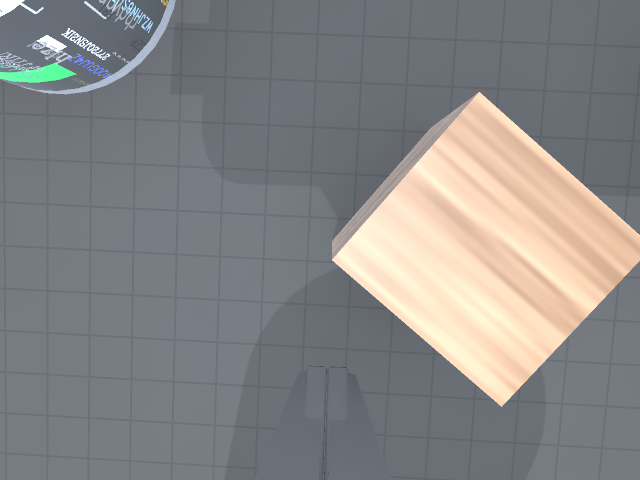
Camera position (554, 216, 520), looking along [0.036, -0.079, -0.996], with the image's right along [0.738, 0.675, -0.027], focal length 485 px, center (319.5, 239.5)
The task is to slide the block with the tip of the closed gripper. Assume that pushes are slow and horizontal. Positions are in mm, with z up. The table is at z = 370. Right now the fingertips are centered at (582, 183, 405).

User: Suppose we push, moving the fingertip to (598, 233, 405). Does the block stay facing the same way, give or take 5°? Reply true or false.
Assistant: false

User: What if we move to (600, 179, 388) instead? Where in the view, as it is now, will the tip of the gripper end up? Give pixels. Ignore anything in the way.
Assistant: (364, 407)

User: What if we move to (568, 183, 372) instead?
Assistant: (297, 309)

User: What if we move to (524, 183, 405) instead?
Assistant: (149, 215)

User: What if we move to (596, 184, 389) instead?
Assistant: (369, 387)

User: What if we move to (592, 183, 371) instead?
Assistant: (353, 359)
